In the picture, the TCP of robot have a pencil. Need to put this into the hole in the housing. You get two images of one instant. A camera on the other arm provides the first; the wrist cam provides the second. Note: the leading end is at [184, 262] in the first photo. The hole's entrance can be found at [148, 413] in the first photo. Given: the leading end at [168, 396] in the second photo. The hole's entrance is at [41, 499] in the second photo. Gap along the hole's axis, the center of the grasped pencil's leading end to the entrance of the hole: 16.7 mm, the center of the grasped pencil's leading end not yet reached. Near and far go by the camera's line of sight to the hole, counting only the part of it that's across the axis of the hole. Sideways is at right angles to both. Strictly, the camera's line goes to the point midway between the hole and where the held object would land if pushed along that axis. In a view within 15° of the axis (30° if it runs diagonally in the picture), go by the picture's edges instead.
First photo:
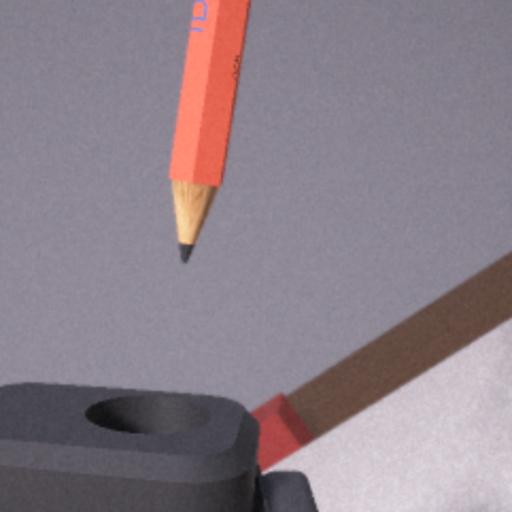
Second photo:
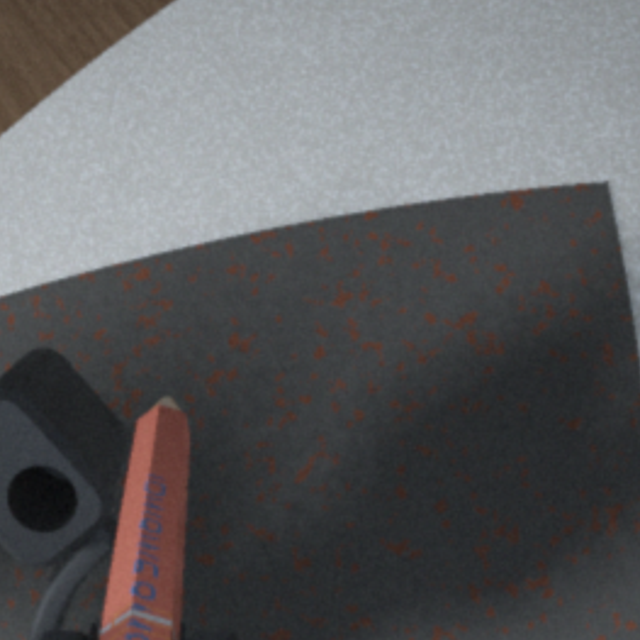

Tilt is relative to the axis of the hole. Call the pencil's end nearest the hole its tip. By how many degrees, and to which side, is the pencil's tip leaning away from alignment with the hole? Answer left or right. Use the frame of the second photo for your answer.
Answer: 4 degrees, left
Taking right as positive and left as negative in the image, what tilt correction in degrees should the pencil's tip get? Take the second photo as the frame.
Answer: 4°
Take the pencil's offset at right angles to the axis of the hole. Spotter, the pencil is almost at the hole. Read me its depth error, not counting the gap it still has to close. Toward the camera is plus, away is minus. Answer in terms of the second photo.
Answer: +40.0 mm
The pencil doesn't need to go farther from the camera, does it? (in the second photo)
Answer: Yes, it does.
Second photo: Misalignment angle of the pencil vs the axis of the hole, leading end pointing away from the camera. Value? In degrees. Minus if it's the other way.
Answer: -8
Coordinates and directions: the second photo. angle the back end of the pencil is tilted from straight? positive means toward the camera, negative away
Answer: -8°
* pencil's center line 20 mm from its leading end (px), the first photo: [199, 159]
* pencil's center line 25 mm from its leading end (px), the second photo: [161, 450]
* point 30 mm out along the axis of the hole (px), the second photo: [14, 551]
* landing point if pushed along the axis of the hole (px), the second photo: [172, 378]
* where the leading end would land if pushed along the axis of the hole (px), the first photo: [181, 347]
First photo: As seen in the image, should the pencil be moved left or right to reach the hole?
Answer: Left
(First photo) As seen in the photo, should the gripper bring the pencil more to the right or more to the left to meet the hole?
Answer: It should bring it more to the left.
